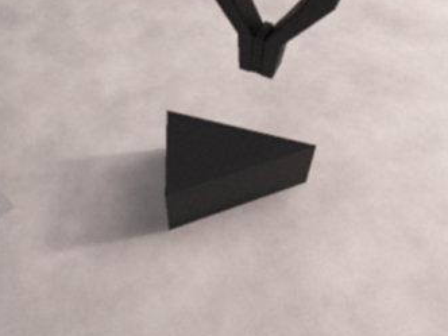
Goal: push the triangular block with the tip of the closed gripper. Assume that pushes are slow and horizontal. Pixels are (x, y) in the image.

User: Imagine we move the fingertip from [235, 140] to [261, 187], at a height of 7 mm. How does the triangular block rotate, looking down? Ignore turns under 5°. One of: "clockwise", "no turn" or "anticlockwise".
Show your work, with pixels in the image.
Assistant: In the image, it goes mostly down.
The center of mass is at [215, 167]. Projected to the push's height, it's at [215, 179].
The push's line passes right of the center of mass.
Pushing down, right of the center of mass, turns it clockwise.
Answer: clockwise
